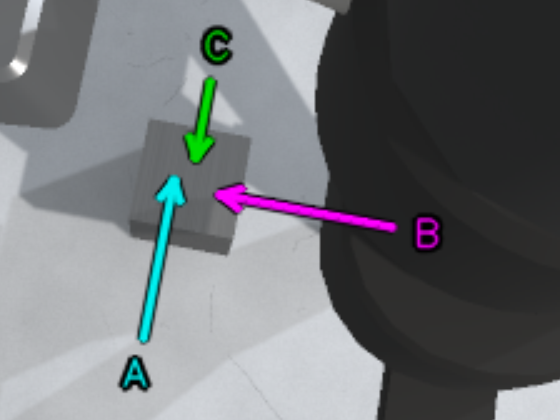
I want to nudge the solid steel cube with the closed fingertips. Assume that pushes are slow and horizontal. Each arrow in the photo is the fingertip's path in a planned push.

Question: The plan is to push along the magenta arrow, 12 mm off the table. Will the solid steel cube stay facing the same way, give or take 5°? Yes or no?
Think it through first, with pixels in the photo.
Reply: The push goes from (392, 227) to (220, 194).
In the photo, it goes mostly left.
The center of mass is at (189, 189).
The push's line passes through the center of mass.
Pushing left, through the center of mass, slides it with almost no turn.
Answer: Yes
